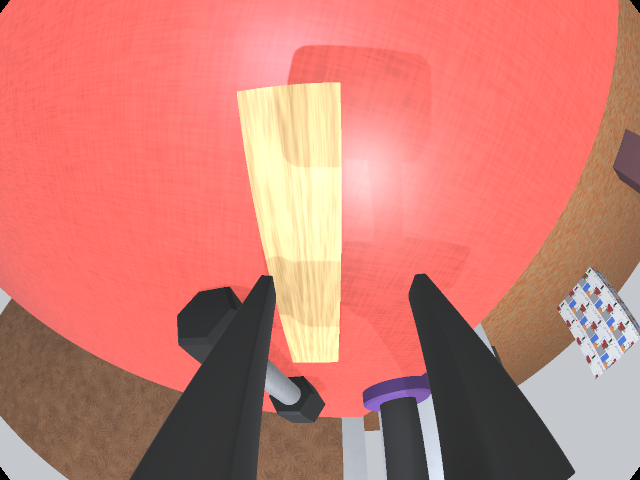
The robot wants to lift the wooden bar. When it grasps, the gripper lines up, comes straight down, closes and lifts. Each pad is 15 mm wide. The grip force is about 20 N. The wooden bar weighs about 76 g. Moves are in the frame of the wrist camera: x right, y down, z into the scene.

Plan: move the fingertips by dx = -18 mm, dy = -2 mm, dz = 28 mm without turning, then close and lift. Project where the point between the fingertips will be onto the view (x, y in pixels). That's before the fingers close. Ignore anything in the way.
[306, 272]

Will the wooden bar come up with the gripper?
Yes

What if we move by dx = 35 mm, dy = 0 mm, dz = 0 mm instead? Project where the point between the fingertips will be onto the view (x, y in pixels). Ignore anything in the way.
[421, 284]

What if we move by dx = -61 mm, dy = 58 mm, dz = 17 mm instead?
[232, 375]

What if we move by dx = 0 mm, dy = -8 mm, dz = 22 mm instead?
[340, 263]
